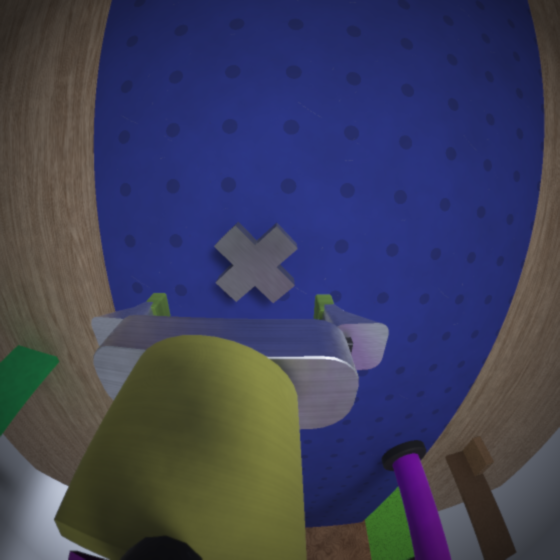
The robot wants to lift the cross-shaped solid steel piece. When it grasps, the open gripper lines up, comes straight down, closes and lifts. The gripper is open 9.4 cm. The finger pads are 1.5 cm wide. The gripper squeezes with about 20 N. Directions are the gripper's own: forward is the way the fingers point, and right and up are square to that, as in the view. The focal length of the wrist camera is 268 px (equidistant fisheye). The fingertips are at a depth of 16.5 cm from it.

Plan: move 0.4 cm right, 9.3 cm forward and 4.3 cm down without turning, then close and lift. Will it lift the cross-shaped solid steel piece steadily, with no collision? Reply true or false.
false

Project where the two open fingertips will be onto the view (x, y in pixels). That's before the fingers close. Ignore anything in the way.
(212, 298) and (304, 299)

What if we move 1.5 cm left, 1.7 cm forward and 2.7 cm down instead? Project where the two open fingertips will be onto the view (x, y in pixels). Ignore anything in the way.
(165, 324) and (288, 327)

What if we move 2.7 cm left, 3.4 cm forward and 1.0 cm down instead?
(155, 294) and (271, 296)
